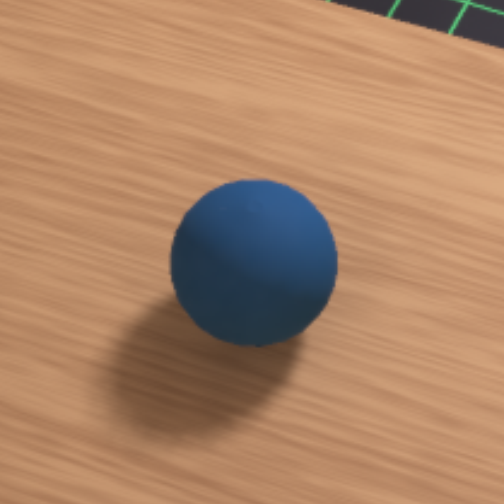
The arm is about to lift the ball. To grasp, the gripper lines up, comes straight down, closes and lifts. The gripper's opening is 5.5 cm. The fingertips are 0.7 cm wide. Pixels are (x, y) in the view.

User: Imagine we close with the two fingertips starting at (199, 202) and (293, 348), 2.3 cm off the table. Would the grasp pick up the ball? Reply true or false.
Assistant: true
